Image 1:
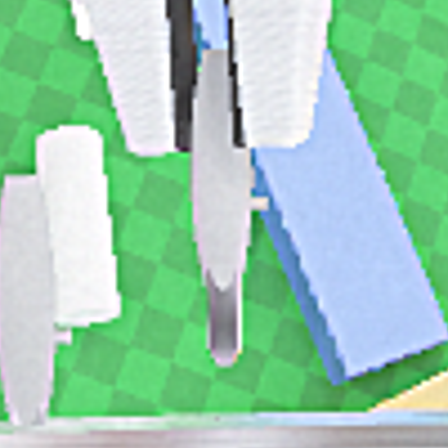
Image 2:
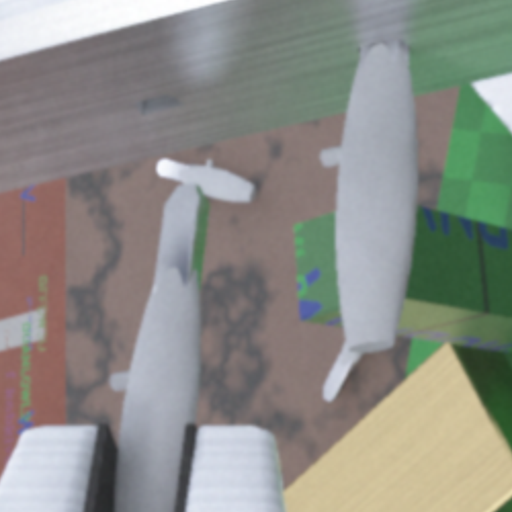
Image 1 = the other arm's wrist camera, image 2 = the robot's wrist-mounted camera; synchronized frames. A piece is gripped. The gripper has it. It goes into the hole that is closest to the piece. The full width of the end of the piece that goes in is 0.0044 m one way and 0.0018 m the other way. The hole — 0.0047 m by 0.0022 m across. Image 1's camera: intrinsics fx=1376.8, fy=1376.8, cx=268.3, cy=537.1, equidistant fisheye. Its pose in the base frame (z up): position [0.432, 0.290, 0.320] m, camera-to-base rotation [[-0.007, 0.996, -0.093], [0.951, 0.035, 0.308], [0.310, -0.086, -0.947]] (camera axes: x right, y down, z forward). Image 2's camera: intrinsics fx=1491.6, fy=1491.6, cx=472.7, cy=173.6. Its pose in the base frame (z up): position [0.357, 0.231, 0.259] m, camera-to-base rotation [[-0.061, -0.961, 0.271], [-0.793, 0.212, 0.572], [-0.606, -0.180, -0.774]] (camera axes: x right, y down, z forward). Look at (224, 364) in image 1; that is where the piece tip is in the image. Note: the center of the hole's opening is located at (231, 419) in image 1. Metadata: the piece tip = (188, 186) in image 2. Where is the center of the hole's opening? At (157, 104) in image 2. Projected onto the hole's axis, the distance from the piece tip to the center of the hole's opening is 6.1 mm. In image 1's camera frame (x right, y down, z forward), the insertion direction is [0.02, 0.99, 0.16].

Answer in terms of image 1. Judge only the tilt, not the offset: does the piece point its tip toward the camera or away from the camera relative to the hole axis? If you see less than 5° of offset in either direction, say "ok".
ok

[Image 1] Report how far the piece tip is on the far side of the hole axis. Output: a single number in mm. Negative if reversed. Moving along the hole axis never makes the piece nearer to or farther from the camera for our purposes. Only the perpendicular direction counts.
+5.6
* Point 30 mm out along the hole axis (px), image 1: (226, 161)
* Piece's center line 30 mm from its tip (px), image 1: (220, 115)
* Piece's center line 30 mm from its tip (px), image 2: (149, 490)
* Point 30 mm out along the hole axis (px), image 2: (119, 403)
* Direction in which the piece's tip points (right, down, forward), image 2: [0.01, -0.86, 0.51]
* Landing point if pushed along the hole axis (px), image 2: (194, 131)
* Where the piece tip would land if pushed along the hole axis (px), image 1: (225, 415)

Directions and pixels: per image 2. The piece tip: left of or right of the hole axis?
Right

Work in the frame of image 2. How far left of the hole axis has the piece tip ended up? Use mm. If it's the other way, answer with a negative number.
-3.7

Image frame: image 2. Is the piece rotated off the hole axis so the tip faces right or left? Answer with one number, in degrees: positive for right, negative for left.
+1
